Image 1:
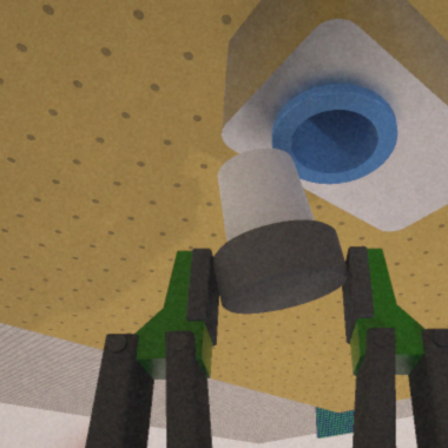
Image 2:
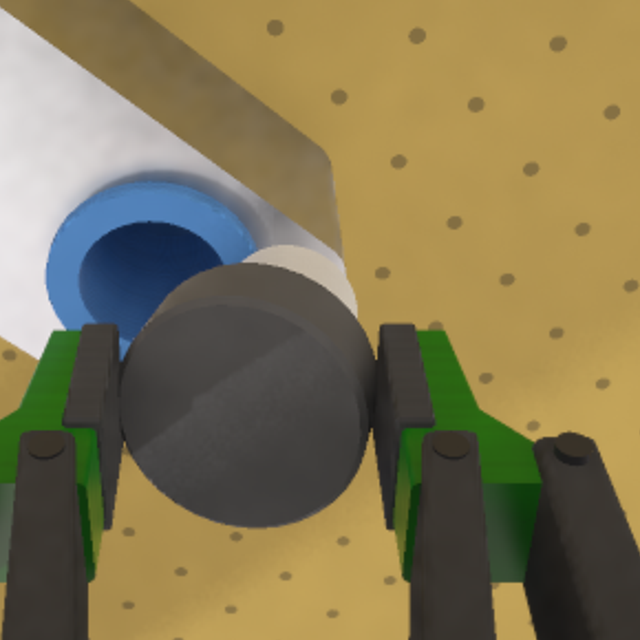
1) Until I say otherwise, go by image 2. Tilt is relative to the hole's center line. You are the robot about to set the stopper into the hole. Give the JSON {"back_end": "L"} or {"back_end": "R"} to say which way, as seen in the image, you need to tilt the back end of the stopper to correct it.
{"back_end": "R"}

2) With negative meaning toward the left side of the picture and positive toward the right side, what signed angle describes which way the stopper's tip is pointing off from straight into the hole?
+13.2°

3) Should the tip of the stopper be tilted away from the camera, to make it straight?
No

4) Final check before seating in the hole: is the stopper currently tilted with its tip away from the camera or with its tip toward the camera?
It is tilted with its tip 11.4° away from the camera.

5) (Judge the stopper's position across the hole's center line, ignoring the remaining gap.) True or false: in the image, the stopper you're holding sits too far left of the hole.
False

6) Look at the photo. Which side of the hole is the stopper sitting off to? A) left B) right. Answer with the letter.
B

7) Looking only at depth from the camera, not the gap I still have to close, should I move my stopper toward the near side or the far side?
Toward the far side.

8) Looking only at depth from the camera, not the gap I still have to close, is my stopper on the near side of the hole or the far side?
It's on the near side.

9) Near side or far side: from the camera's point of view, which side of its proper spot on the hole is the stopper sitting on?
Near side
